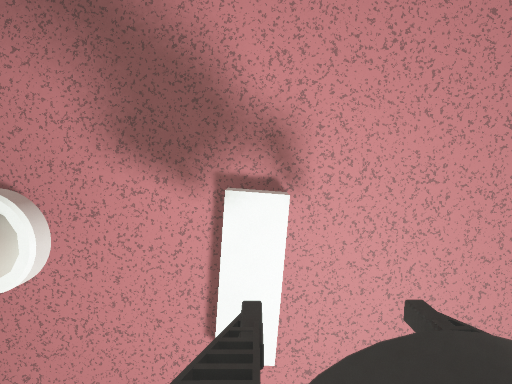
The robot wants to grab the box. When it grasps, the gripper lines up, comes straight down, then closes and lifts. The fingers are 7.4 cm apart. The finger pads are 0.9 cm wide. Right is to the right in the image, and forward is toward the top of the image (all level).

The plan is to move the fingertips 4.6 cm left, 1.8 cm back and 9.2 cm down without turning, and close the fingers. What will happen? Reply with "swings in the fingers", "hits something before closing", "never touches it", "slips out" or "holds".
holds

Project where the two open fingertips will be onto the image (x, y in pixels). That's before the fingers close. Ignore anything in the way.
(205, 273) and (291, 273)

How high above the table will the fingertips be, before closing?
1.5 cm
